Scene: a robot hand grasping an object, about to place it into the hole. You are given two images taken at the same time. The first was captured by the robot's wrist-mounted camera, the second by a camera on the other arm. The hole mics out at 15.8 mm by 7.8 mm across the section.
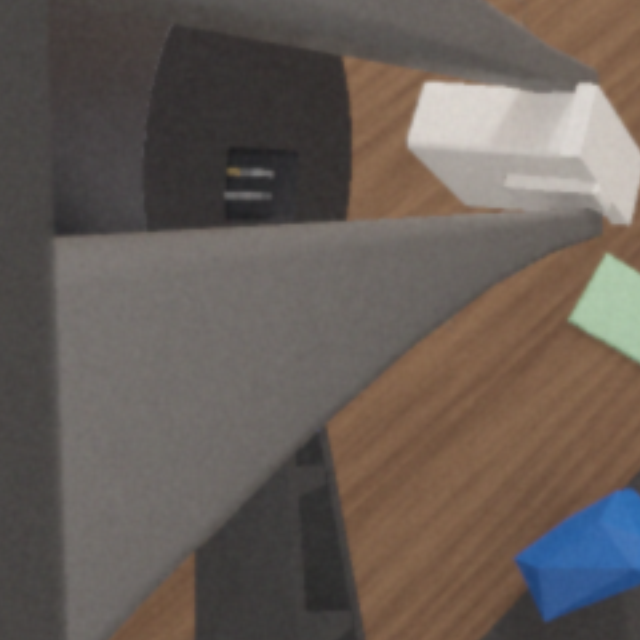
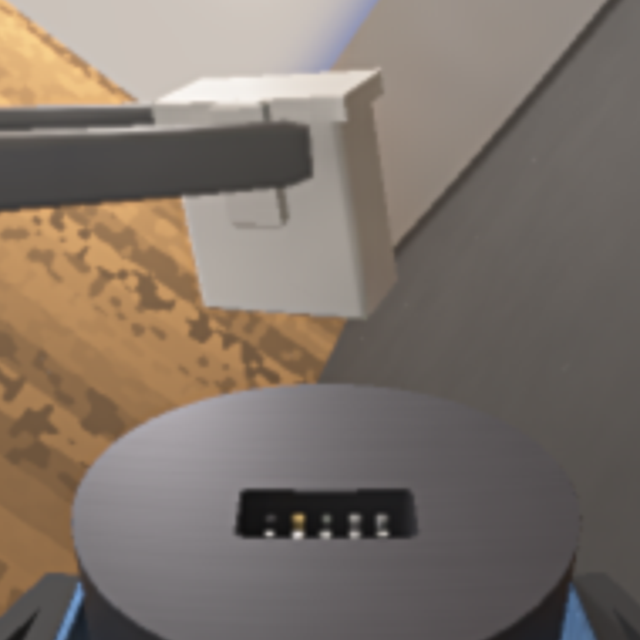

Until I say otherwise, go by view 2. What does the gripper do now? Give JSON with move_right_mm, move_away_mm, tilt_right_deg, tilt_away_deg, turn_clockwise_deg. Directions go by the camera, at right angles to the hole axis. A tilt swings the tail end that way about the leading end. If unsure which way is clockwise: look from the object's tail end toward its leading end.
{"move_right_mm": 2.1, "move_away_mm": -4.9, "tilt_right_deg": 8, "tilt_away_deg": 2, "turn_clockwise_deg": -24}
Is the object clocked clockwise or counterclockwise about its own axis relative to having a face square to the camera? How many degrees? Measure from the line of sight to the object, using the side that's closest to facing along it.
clockwise, 29°
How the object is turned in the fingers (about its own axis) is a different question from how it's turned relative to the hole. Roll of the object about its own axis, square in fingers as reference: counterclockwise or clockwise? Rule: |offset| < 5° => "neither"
clockwise
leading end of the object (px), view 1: (445, 146)
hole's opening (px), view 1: (263, 184)
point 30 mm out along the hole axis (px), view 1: (547, 195)
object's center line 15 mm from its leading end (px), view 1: (581, 155)
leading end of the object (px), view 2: (300, 295)
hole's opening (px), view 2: (326, 513)
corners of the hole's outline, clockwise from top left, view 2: (240, 488), (412, 488), (419, 537), (232, 537)
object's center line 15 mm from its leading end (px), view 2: (271, 129)
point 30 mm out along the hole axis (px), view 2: (326, 198)
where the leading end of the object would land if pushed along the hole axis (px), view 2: (302, 483)
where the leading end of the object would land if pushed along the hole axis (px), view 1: (255, 138)
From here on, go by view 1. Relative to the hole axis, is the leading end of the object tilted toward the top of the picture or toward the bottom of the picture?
up
